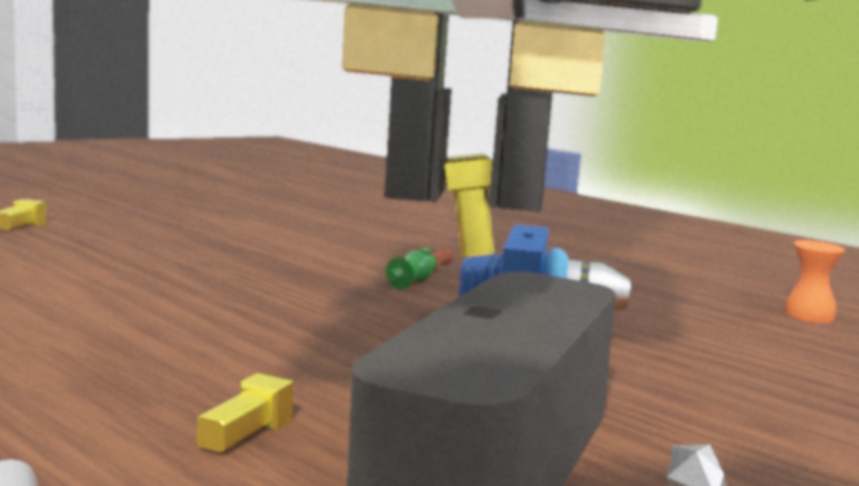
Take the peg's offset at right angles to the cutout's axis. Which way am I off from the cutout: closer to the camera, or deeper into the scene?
Deeper into the scene.
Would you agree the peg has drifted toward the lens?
No
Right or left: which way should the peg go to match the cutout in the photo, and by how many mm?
Right, 2 mm
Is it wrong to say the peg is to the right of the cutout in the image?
Yes
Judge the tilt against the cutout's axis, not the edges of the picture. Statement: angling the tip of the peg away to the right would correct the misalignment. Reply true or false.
false
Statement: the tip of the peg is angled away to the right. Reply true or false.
true
